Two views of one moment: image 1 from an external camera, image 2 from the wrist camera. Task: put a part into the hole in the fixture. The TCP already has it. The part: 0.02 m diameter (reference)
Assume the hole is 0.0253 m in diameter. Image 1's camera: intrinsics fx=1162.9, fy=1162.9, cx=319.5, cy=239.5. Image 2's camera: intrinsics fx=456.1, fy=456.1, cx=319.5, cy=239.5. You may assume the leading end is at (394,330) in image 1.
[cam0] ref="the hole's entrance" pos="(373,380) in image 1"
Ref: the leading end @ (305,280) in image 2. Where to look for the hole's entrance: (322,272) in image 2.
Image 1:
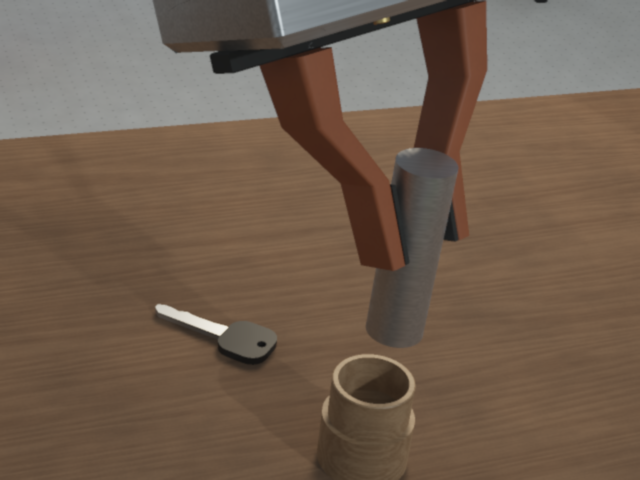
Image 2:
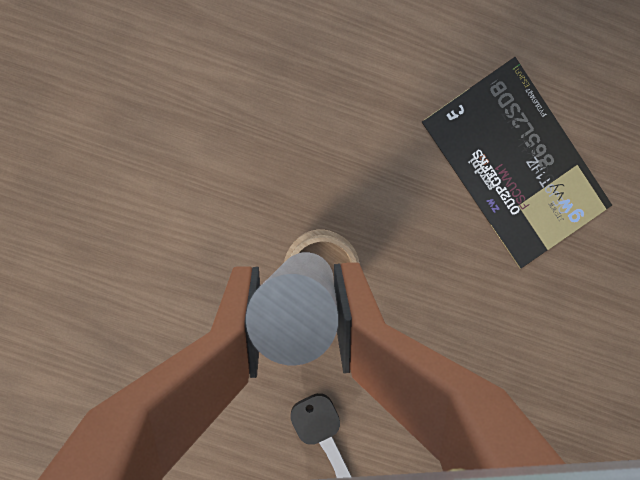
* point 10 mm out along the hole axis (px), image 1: (377,357)
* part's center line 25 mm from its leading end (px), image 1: (406,269)
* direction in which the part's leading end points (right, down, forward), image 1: [-0.12, 0.85, 0.52]
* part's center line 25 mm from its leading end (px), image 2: (302,290)
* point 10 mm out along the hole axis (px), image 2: (323,275)
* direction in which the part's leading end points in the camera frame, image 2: [0.01, -0.04, 1.00]
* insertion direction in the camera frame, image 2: [-0.02, -0.04, 1.00]
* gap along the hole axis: 19.0 mm
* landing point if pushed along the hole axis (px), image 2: (306,273)
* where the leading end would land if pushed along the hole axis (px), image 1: (387,372)

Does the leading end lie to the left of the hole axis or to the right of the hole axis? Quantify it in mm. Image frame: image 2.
6.7 mm left

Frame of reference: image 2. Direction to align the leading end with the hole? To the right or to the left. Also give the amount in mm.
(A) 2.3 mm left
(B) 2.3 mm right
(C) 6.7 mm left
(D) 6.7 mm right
D

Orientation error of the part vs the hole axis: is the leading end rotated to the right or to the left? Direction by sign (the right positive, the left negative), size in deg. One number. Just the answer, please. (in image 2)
+2

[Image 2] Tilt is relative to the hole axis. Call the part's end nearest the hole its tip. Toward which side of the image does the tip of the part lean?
Right

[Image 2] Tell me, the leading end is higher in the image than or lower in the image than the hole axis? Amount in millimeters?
0.3 mm lower
